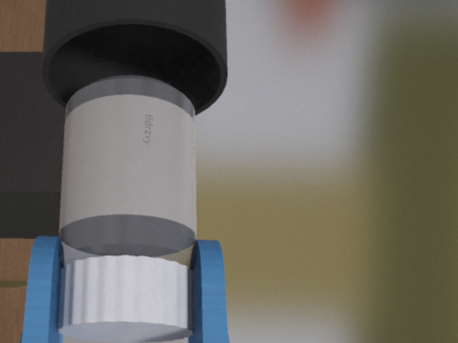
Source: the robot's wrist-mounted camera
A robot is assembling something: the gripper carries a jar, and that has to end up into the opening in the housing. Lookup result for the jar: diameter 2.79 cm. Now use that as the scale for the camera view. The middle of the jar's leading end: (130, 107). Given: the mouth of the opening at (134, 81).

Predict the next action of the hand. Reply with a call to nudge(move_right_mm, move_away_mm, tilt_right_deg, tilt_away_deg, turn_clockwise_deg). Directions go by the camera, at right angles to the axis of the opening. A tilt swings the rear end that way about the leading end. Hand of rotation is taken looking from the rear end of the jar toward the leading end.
nudge(0.8, -2.8, 0, 0, 0)
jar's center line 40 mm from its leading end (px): (126, 285)
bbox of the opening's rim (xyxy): [48, 24, 220, 124]
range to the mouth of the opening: 13.2 cm
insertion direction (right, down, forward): [0.01, -0.97, 0.26]
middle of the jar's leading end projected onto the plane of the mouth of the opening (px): (131, 88)
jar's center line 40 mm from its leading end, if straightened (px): (126, 285)
